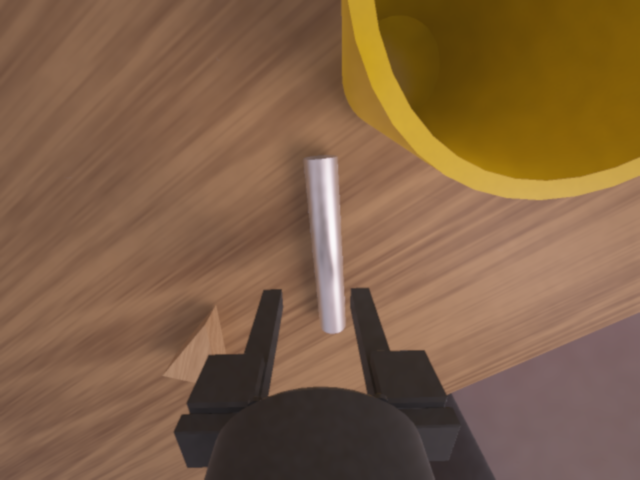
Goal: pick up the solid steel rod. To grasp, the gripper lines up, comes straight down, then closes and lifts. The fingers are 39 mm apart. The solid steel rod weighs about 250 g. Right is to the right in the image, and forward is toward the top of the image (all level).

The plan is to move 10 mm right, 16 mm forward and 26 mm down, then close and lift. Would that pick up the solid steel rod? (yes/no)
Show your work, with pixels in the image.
Open fingertips: (302, 251) and (361, 250)
Their height above the table: 6 mm
Way in: clear.
The fingers overlap it by 13 mm from their tips.
Width at the pads: 19 mm
Once gripped, the pads press on it head-on.
Weight: about 250 g
Center of mass: (327, 252), 1 mm horizontally from the middle of where it's gripped
The pads can hold that.
Answer: yes

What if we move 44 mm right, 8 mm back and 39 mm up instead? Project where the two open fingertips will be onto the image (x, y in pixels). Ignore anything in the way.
(370, 360) and (454, 359)

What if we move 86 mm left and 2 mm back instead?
(134, 301) and (201, 299)

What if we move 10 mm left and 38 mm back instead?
(271, 345) and (332, 344)

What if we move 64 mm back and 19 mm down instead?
(290, 351) and (342, 350)

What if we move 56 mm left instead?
(185, 297) and (253, 296)
